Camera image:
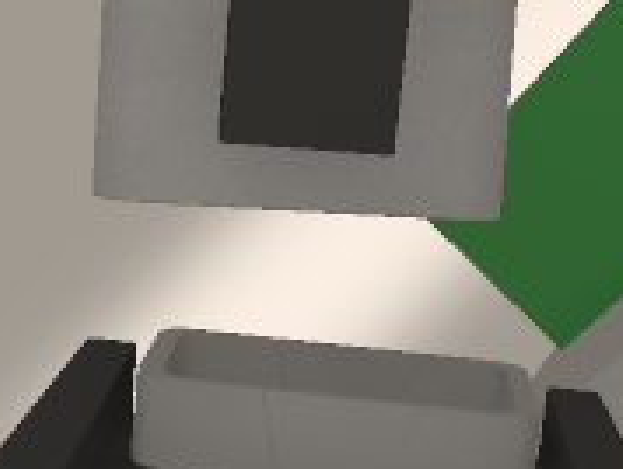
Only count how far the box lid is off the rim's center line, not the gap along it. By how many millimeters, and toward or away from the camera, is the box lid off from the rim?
24.7 mm away from the camera.
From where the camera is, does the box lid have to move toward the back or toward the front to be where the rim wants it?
front
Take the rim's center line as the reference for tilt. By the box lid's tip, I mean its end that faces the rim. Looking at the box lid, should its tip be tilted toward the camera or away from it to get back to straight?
away
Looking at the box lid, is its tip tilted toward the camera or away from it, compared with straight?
toward
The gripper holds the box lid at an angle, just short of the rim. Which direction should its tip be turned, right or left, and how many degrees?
Left, 2 degrees
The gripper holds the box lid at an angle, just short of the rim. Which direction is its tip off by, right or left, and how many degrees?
Right, 2 degrees
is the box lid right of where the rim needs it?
no
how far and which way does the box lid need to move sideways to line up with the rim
8.2 mm right
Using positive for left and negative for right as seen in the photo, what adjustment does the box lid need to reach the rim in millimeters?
-8.2 mm
